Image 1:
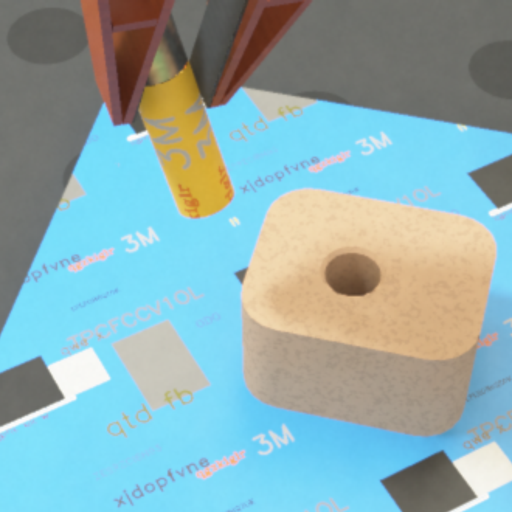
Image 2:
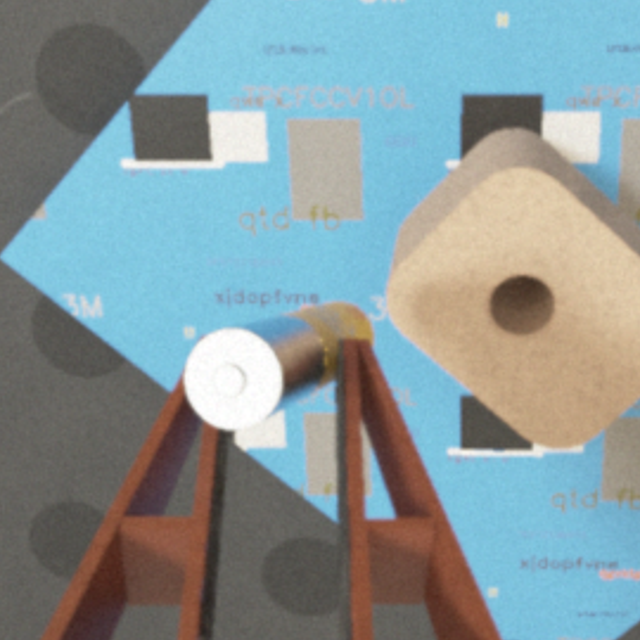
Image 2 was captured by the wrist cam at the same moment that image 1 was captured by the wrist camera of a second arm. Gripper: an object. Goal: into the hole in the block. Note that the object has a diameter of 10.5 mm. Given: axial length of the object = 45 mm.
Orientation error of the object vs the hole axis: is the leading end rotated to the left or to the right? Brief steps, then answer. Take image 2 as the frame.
Leading end at (339, 337)
30 mm back along its center line: (274, 362)
If it were straight, that would be at (309, 447)
The difference has a component of 39.4 px to the left
At about 8.59 px/mm, that's 39.4 / 8.59 = 4.6 mm
Its tail end leans asin(4.6 / 30) = 9° that way, so its leading end points to the right
=> right
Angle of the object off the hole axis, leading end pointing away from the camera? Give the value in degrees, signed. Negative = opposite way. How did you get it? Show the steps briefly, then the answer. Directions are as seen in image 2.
Leading end at (339, 337)
30 mm back along its center line: (274, 362)
If it were straight, that would be at (309, 447)
The difference has a component of 73.0 px nearer to the camera
At about 7.6 px/mm, that's 73.0 / 7.6 = 9.6 mm
Its tail end leans asin(9.6 / 30) = 19° that way, so its leading end points further from the camera
=> +19
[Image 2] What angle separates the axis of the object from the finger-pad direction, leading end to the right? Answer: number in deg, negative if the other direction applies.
+17
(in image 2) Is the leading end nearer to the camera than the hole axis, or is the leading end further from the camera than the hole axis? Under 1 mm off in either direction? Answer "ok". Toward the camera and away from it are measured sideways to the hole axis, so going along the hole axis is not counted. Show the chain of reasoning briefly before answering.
Image 2: leading end at (339, 337), hole at (522, 307)
Image 1: leading end at (206, 201), hole at (353, 271)
Let g be the gap along the axis, d the offset away from image 2's camera, and s the offset to the right in image 2
s ≈ -27.8 mm
In image 2 it looks 1.5 mm out along the axis: 0.4 g + 0.9 d + 0.18 s = 1.5
In image 1 it looks 10.3 mm out along the axis: 0.65 g - 0.66 d + 0.39 s = 10.3
Solving: g = 27.5 mm, d = -5.0 mm
=> nearer
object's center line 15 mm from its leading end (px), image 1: (179, 129)
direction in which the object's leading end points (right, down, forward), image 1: [0.28, 0.69, 0.67]
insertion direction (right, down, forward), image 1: [0.00, 0.53, 0.85]
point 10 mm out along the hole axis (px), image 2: (525, 332)
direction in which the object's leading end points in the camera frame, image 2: [0.18, -0.02, 0.98]
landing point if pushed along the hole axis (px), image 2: (358, 267)
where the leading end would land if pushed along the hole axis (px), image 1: (212, 300)
